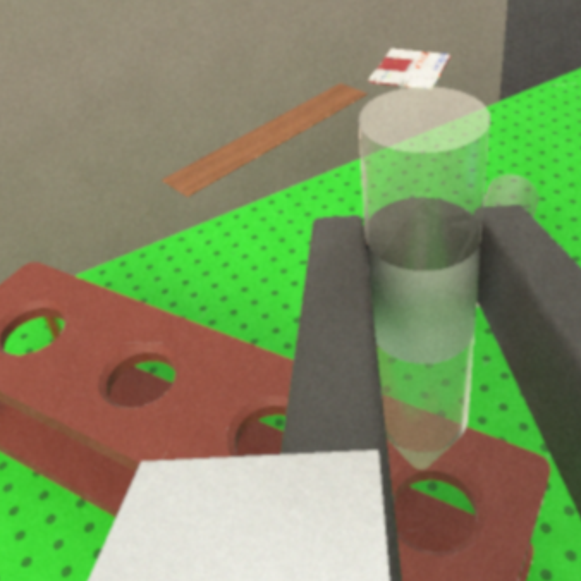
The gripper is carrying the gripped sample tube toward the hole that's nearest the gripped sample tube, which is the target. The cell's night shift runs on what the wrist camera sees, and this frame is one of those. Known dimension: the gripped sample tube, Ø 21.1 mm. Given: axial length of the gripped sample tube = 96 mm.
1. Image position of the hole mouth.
(434, 505)

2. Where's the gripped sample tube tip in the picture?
(420, 459)

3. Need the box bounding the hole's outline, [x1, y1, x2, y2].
[391, 466, 477, 547]

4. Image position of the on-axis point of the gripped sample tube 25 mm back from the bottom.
(420, 394)

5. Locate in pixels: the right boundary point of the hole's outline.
(477, 508)

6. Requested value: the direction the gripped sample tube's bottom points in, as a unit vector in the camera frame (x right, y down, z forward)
[0.08, 0.80, 0.59]

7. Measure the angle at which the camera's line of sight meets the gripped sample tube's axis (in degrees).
33

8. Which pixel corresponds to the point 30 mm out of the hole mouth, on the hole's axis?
(436, 434)

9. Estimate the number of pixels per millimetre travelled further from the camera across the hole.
3.7

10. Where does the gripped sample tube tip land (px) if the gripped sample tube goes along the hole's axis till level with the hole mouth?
(420, 496)

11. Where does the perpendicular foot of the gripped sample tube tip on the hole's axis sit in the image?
(435, 468)

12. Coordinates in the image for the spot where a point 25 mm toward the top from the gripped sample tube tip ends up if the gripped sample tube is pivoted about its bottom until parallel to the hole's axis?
(420, 394)

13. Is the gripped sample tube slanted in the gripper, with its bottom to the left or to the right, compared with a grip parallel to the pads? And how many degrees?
0°

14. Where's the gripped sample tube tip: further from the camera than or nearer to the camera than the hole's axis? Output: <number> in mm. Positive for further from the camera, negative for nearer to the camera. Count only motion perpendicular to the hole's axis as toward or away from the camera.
2.0

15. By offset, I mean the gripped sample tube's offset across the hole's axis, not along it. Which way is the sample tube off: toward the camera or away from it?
Away from the camera, 2.0 mm.

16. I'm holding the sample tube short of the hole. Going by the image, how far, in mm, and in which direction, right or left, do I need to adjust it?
3.7 mm, right

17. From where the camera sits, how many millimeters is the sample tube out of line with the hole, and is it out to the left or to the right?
3.7 mm, to the left
